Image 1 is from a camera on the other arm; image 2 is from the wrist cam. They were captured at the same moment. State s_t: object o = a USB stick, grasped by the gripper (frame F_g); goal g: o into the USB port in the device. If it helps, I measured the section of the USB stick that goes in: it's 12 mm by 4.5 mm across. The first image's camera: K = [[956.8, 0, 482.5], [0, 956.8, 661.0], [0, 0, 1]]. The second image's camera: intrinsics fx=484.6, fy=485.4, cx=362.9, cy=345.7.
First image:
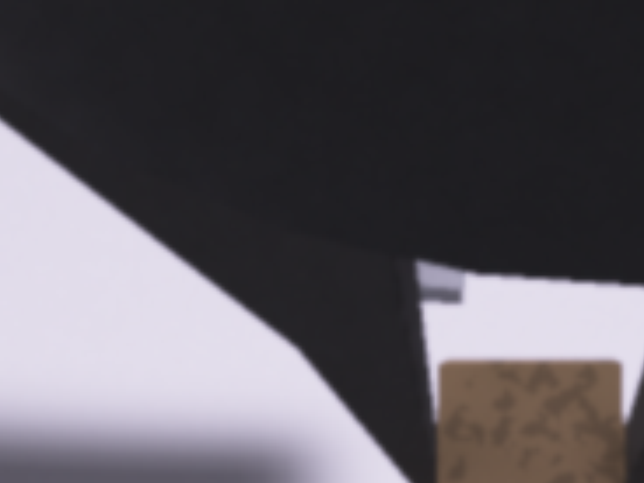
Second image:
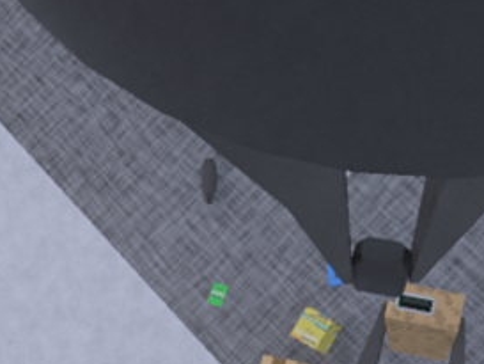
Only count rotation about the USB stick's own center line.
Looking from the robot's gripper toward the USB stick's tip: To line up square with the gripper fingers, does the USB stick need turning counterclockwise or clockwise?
counterclockwise
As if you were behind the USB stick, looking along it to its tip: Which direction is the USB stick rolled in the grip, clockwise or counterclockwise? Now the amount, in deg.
12° clockwise
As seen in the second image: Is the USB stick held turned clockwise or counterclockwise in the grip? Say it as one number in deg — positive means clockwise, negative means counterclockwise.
12
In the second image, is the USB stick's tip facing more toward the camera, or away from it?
away
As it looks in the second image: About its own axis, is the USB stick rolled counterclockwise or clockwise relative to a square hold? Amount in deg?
12° clockwise
